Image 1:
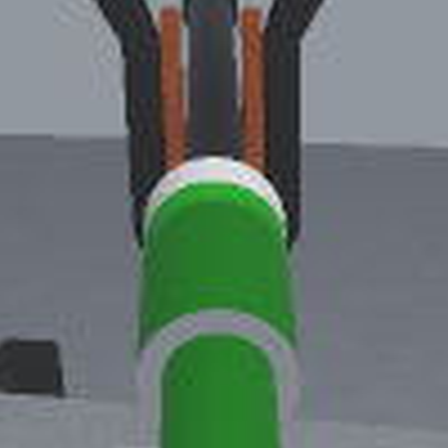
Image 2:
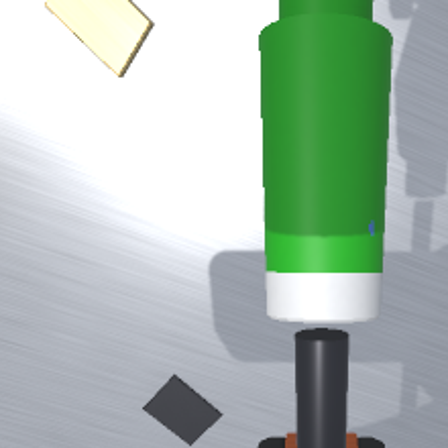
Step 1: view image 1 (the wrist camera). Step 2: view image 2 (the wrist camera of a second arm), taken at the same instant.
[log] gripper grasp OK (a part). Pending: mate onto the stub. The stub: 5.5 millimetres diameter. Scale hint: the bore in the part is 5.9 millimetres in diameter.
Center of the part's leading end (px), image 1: (214, 224)
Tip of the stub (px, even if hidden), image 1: (216, 215)
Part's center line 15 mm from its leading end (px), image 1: (217, 325)
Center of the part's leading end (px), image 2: (323, 317)
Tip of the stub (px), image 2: (321, 334)
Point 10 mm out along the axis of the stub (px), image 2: (322, 224)
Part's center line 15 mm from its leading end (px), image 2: (325, 141)
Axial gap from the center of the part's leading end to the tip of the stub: 1.7 mm
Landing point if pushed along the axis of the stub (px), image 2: (323, 334)
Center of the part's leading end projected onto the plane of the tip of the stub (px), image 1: (214, 217)
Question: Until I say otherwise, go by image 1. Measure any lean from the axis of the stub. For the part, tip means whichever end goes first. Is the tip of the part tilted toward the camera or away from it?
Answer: toward
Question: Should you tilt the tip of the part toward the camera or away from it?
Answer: away
